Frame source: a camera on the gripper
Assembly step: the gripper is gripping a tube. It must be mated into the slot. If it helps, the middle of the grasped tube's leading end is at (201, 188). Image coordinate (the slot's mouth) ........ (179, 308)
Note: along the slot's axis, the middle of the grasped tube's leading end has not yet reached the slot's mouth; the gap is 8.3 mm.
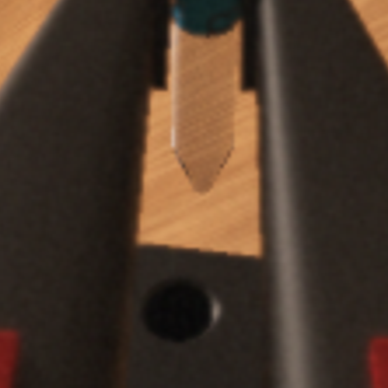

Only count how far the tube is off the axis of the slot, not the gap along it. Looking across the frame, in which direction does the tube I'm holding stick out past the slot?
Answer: To the right.

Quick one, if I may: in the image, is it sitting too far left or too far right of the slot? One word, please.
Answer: right

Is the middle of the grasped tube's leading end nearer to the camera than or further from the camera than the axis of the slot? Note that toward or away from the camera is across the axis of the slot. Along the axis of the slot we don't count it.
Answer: further
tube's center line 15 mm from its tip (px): (204, 96)
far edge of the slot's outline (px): (180, 280)
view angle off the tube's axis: 47°
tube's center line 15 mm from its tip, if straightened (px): (204, 96)
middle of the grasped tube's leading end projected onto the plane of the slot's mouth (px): (200, 237)
